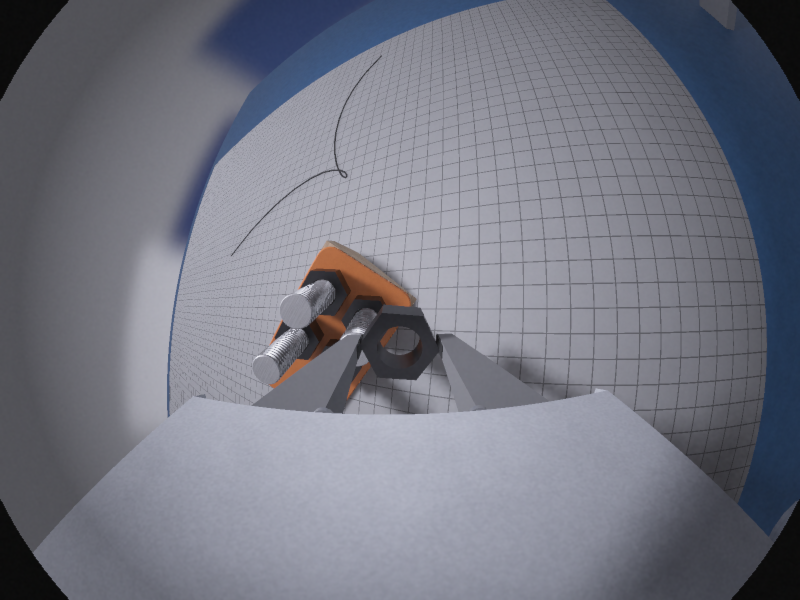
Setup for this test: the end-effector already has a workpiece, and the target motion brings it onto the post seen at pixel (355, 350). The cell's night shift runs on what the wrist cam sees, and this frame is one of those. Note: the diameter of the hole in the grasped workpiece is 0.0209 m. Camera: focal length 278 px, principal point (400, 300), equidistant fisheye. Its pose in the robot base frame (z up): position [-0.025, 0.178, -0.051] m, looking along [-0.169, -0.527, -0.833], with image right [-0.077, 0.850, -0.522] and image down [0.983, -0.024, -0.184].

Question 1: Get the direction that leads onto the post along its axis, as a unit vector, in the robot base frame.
[-0.36, -0.52, -0.78]
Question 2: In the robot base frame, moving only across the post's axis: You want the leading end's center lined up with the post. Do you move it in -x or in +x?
+x
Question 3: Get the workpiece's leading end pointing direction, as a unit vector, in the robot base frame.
[-0.36, -0.52, -0.78]
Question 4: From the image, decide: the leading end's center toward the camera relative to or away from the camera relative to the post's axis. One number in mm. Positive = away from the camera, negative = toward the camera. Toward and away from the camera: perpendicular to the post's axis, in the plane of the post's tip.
-13
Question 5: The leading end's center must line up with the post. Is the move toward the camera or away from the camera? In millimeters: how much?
13 mm away
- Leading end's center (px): (399, 336)
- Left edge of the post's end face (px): (338, 346)
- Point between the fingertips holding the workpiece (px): (399, 339)
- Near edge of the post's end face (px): (358, 334)
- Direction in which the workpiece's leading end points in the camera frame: [-0.01, -0.20, 0.98]
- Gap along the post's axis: 0 mm
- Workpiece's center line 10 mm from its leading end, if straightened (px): (399, 342)
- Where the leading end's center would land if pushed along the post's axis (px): (399, 336)
